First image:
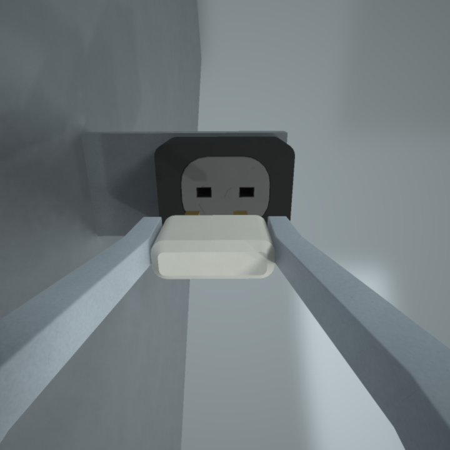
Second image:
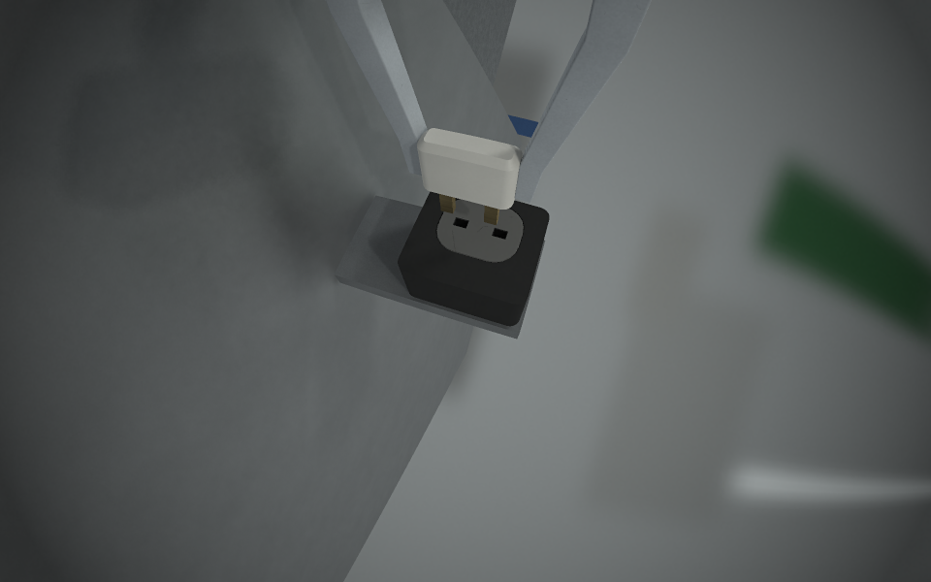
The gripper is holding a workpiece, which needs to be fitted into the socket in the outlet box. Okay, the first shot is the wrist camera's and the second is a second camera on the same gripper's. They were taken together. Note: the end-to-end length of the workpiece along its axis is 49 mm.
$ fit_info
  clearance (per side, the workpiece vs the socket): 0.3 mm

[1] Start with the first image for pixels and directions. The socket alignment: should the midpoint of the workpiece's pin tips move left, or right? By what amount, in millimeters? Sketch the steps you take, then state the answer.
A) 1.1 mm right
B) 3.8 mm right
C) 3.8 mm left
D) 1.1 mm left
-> Tip at [216, 214], socket at [225, 192]
Gap along the axis ≈ 18.2 mm
Pushed straight in, it lands at [217, 203]
Its miss has a component of 7.3 px left
Scale that way ≈ 1.93 px/mm
Offset = 7.3 / 1.93 = 3.8 mm
Answer: B

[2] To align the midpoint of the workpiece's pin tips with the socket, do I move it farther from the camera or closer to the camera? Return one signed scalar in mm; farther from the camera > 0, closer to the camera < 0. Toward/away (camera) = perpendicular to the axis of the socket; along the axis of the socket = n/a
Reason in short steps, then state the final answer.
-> The first image: tip at [216, 214], socket at [225, 192]
The second image: tip at [469, 215], socket at [480, 228]
Let g be the gap along the axis, d the offset away from the first image's camera, and s the offset to the right in the first image
s ≈ -3.8 mm
In the first image it looks 10.4 mm out along the axis: 0.26 g + 0.96 d + 0.04 s = 10.4
In the second image it looks 6.1 mm out along the axis: 0.54 g - 0.8 d - 0.27 s = 6.1
Solving: g = 18.3 mm, d = 6.0 mm
Answer: -6.0

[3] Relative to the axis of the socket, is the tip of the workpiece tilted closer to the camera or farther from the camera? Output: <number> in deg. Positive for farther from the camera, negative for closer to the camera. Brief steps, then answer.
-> If it were straight, the workpiece would be seen about 19° from end-on
It's seen about 19° from end-on
Its back end leans 19 - 19 = 0°
Answer: 0

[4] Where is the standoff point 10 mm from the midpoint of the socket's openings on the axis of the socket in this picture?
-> [225, 197]

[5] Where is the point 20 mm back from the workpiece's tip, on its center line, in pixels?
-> [215, 230]

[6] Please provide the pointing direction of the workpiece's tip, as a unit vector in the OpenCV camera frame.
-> [0.00, -0.36, 0.93]

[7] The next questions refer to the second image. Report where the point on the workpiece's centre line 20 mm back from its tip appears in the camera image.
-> [469, 189]

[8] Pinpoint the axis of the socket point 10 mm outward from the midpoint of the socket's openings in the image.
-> [480, 217]

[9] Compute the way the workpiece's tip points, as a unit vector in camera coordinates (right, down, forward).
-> [0.00, 0.40, 0.92]

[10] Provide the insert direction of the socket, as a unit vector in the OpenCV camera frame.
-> [0.00, 0.40, 0.92]

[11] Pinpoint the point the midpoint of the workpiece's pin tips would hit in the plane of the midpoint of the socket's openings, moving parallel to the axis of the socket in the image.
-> [469, 234]

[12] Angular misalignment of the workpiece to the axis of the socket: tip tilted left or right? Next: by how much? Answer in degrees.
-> 0°

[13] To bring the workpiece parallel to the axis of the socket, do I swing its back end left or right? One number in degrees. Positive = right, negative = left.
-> 0
